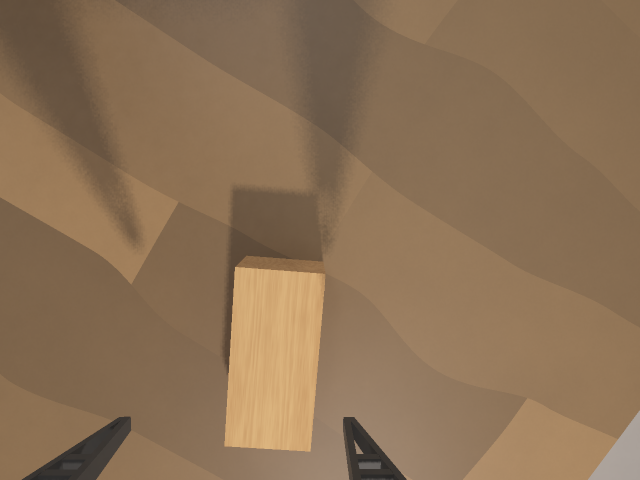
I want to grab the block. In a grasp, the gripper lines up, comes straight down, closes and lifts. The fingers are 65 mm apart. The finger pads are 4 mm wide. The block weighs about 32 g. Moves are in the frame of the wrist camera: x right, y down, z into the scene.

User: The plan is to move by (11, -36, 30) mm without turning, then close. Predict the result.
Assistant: It's held firmly, and lifts cleanly.

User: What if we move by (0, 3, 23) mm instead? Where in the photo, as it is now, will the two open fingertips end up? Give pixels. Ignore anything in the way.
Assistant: (160, 402) and (339, 402)

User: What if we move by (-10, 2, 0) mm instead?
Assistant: (97, 430) and (309, 430)

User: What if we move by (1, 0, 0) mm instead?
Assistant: (135, 423) and (347, 423)
